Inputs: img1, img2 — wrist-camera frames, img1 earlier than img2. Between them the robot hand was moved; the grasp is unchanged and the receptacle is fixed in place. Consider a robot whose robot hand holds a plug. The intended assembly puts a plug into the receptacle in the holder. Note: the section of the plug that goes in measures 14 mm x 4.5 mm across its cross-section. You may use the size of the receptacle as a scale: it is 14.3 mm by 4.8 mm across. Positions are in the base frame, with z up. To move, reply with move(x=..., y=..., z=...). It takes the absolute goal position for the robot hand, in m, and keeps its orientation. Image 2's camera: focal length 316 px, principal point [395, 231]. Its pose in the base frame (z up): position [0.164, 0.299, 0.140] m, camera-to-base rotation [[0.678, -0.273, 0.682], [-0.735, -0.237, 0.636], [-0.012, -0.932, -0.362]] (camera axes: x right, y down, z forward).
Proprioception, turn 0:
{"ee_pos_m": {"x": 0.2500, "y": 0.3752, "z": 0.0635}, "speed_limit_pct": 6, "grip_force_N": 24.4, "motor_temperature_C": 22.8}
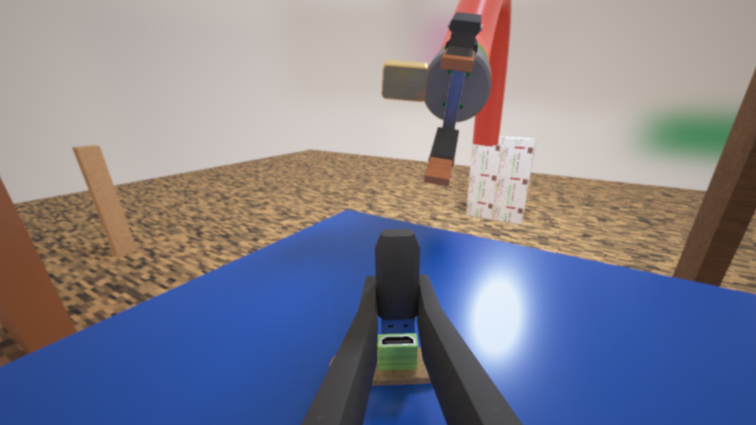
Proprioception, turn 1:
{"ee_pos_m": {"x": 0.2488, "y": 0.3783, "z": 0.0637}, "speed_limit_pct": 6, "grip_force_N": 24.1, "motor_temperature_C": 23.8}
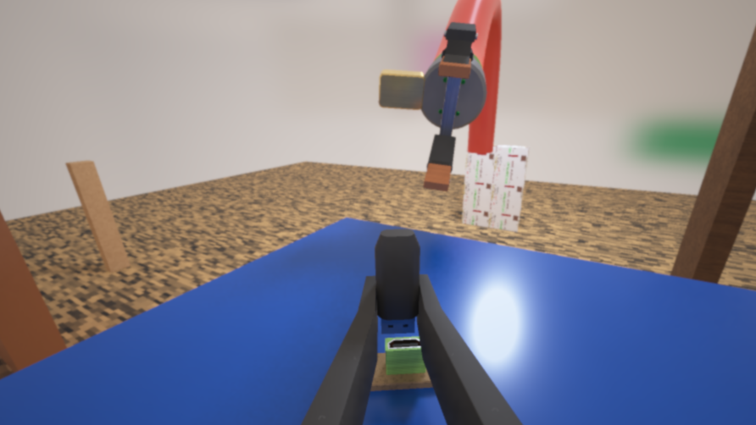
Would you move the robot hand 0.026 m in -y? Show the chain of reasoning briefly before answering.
Now at {"x": 0.2488, "y": 0.3783, "z": 0.0637}
Move by {"x": 0.0000, "y": -0.0260, "z": 0.0000}
x: 0.2488 + 0.0000 = 0.2488
y: 0.3783 - 0.0260 = 0.3523
z: 0.0637 + 0.0000 = 0.0637
Final answer: move(x=0.2488, y=0.3523, z=0.0637)
